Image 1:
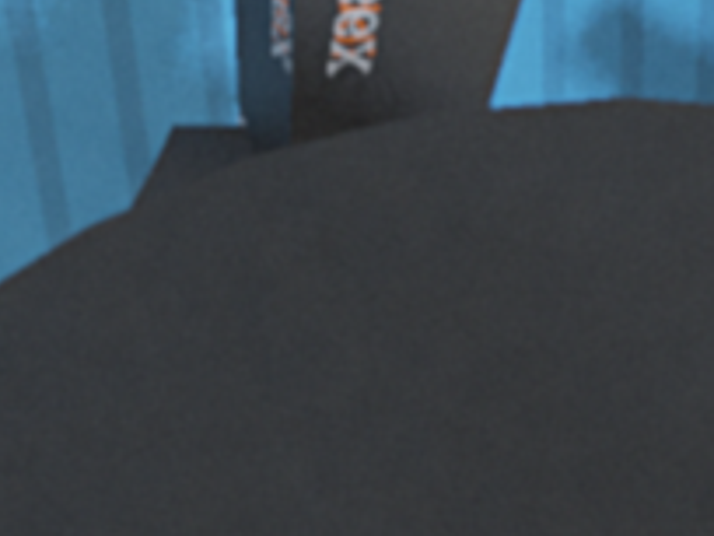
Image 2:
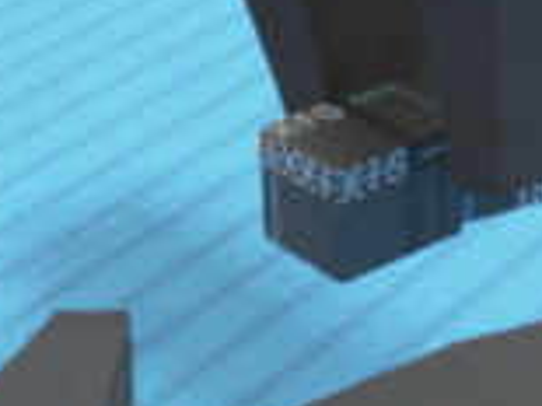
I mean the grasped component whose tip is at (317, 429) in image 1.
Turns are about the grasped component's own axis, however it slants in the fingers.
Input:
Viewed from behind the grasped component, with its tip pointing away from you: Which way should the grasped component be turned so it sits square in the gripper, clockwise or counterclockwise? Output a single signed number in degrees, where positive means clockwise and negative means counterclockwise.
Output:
16
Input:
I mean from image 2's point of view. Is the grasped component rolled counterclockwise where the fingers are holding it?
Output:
No
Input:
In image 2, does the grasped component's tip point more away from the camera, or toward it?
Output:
Toward
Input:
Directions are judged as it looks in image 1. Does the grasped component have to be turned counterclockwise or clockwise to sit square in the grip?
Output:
Clockwise
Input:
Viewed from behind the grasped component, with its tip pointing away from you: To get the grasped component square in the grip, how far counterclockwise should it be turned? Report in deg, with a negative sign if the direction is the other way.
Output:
-16
